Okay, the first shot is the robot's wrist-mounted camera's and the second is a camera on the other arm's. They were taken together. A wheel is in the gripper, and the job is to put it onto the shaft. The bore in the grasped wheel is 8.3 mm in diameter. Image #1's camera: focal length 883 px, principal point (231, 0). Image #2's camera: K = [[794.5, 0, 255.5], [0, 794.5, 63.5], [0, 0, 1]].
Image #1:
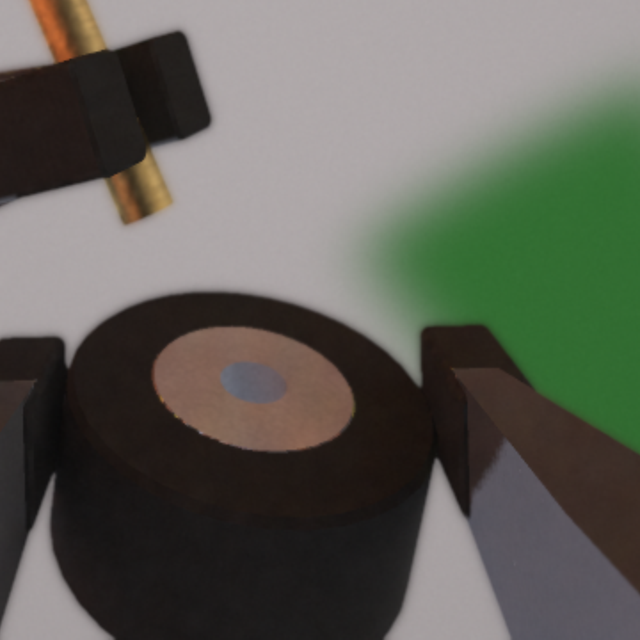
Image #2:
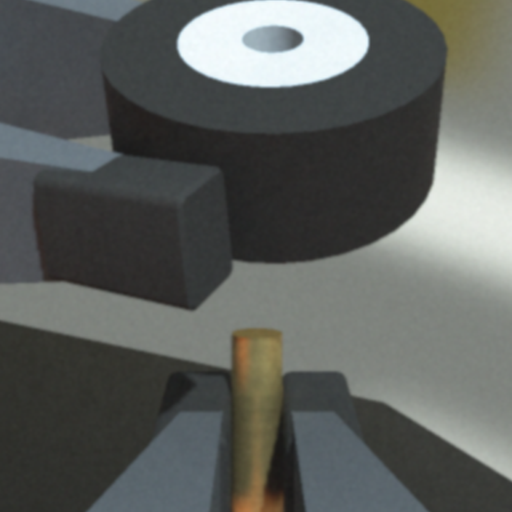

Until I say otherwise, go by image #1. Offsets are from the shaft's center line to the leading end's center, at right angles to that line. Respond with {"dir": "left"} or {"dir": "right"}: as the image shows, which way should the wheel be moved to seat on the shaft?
{"dir": "left"}
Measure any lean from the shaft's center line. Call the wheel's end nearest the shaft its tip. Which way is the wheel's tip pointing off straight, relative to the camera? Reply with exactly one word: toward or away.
toward
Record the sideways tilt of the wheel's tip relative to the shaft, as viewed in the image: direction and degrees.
Right, 29.0°
